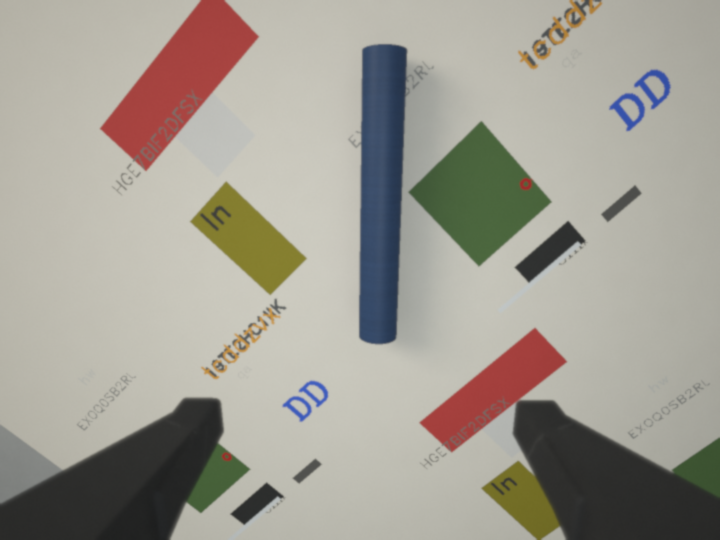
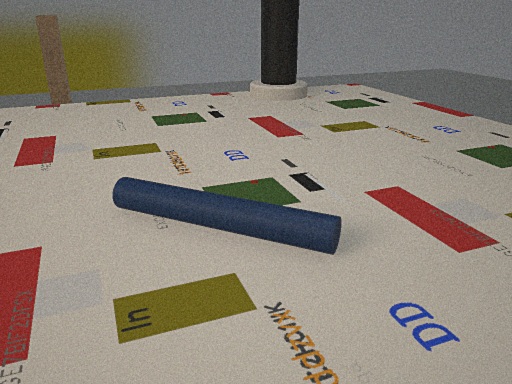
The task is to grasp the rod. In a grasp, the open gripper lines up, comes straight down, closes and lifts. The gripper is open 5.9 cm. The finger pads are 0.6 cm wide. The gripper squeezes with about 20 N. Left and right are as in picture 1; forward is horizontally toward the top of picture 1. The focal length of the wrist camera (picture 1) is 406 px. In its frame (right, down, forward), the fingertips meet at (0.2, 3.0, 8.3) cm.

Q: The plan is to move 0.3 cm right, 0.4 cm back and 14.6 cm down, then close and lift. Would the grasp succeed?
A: Yes

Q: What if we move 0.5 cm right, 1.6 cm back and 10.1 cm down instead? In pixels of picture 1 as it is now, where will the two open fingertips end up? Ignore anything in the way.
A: (313, 312) and (443, 313)

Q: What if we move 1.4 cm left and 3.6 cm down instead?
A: (218, 341) and (421, 342)
